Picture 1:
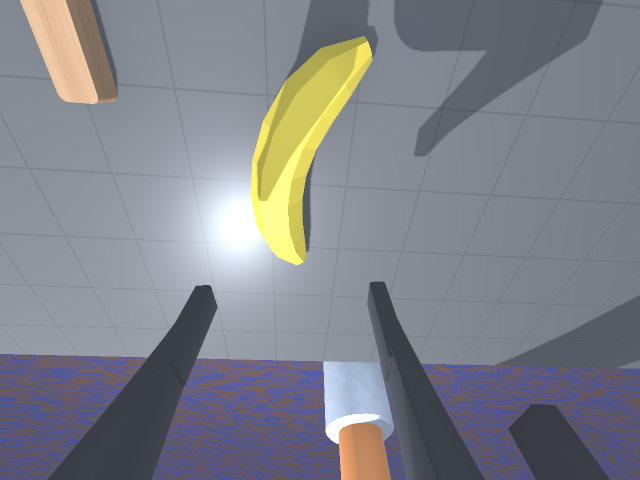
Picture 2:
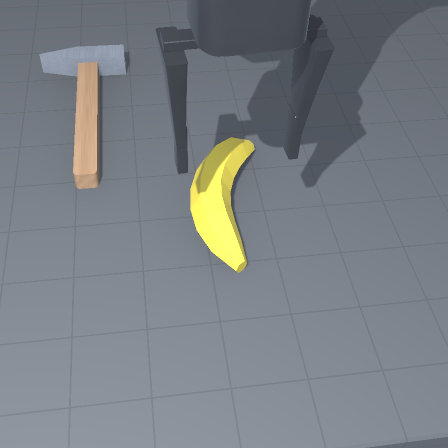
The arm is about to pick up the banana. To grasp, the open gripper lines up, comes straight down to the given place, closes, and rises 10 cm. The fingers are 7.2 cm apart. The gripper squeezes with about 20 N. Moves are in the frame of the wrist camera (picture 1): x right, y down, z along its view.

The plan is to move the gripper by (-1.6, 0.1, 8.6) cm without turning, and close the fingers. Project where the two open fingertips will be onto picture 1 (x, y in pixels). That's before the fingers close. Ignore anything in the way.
(238, 274) and (328, 272)

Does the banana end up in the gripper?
No
